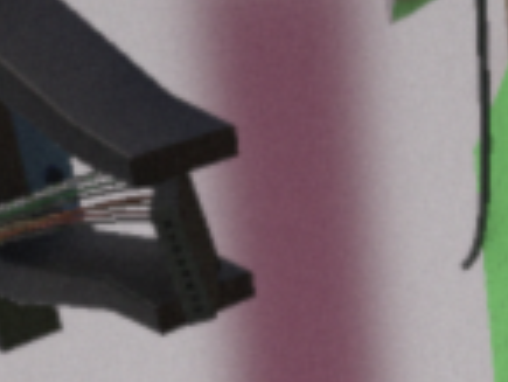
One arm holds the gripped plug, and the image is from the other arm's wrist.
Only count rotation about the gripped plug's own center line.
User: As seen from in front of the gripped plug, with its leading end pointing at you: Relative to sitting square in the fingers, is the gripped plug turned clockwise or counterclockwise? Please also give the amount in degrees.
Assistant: Counterclockwise, 10°

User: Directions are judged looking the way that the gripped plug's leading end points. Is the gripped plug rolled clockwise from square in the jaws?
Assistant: Yes

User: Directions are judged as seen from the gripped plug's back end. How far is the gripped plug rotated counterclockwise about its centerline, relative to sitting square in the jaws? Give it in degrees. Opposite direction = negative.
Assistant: -10

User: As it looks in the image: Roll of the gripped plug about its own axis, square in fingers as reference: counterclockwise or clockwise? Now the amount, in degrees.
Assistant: Counterclockwise, 10°
